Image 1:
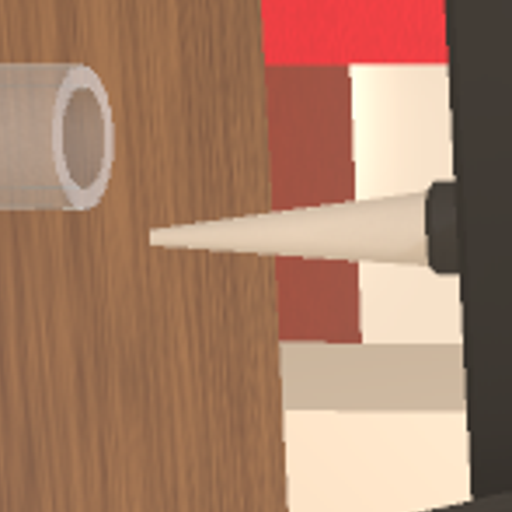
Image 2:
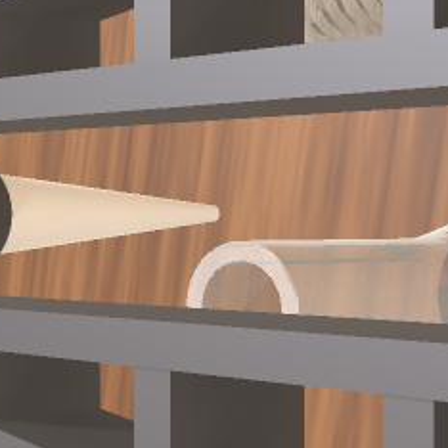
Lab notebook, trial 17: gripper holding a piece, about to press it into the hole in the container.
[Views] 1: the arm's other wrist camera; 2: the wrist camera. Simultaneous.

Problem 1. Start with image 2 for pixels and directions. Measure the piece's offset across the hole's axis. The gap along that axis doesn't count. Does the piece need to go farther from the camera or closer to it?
Farther from the camera, by 2.6 mm.
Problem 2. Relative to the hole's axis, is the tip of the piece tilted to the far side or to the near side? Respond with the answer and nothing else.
near side
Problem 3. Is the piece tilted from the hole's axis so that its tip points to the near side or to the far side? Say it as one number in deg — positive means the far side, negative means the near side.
-6
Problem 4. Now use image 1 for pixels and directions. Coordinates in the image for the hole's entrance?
[84, 137]
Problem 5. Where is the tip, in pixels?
[151, 237]
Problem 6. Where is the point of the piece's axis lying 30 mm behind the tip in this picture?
[387, 229]
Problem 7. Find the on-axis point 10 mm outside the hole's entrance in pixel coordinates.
[162, 138]
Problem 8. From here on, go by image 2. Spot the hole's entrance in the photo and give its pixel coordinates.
[240, 309]
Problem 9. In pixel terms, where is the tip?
[213, 213]
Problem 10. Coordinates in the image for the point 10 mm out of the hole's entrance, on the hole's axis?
[188, 312]
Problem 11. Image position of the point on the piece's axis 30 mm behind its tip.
[22, 214]
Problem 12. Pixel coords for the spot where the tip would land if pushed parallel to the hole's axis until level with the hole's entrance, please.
[253, 213]
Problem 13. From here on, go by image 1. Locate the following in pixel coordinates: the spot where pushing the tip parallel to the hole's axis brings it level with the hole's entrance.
[92, 237]
